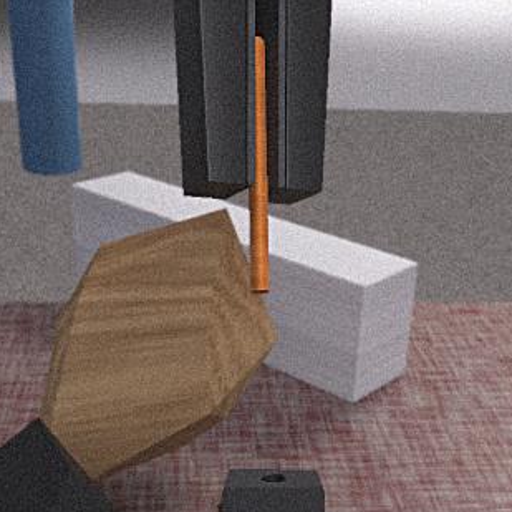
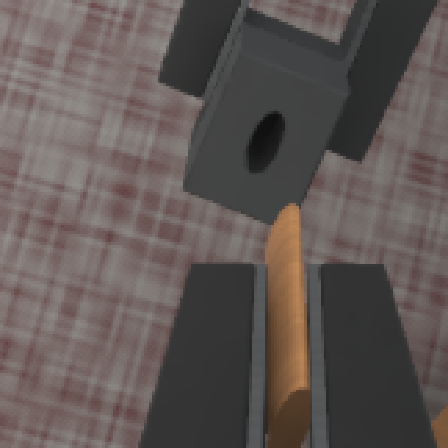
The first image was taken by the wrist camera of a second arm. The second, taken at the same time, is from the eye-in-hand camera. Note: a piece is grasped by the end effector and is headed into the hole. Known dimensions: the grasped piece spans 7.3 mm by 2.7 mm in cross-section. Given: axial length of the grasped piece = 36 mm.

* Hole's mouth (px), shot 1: [273, 477]
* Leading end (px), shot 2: [283, 236]
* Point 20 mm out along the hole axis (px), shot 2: [264, 203]
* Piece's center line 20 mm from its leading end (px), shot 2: [286, 331]

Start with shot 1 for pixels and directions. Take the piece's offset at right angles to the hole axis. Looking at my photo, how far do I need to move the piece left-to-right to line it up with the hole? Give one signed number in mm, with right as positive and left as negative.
+2 mm

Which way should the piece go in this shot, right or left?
It should go right.

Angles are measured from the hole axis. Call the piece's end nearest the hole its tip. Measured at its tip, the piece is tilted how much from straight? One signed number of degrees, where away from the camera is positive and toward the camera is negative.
-2°

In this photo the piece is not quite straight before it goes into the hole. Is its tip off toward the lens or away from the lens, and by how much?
Toward the lens, 2°
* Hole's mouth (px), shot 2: [265, 143]

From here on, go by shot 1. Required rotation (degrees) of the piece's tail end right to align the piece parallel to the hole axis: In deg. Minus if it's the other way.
1
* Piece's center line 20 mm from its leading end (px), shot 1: [257, 154]
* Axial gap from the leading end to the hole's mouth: 27 mm

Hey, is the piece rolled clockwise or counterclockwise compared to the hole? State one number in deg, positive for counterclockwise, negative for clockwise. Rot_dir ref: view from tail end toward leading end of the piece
4
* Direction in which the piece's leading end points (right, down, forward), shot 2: [0.00, -0.22, 0.97]
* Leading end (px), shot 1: [259, 291]
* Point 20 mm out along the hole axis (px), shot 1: [273, 342]
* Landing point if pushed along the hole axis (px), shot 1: [259, 477]

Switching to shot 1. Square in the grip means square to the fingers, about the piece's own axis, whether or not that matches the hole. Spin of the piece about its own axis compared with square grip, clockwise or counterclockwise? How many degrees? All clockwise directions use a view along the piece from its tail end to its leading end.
Clockwise, 19°
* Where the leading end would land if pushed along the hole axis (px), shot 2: [281, 149]

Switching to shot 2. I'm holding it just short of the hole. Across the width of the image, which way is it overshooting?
To the right.

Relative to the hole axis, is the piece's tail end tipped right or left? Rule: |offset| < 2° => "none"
none
